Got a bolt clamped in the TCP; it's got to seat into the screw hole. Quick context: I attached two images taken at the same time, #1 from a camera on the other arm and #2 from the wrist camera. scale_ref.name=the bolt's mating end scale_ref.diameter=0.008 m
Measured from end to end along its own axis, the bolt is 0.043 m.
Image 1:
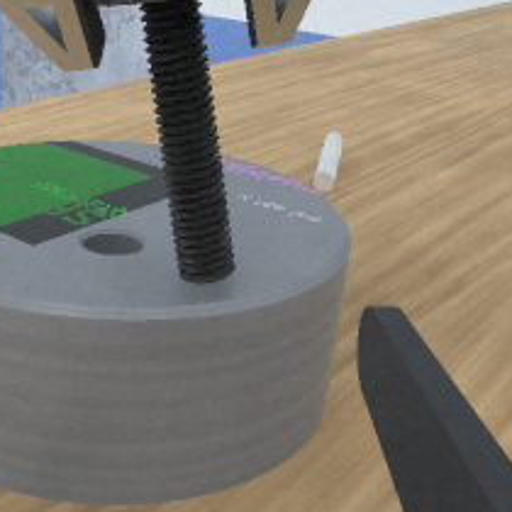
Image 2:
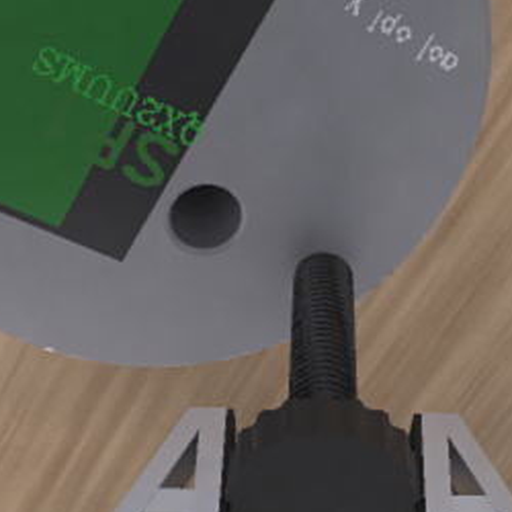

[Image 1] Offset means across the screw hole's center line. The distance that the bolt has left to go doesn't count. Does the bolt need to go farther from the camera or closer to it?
Farther from the camera, by 11.1 mm.

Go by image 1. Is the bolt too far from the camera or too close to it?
Too close to the camera, by 11.1 mm.

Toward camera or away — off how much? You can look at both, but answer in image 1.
11.1 mm toward the camera.

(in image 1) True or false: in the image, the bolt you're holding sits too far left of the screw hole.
False

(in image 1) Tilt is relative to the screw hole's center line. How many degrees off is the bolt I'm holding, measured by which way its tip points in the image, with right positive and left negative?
12°

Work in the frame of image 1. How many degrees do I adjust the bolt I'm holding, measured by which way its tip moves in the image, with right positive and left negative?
-12°

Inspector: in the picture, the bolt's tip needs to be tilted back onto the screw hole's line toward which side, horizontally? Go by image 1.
Left
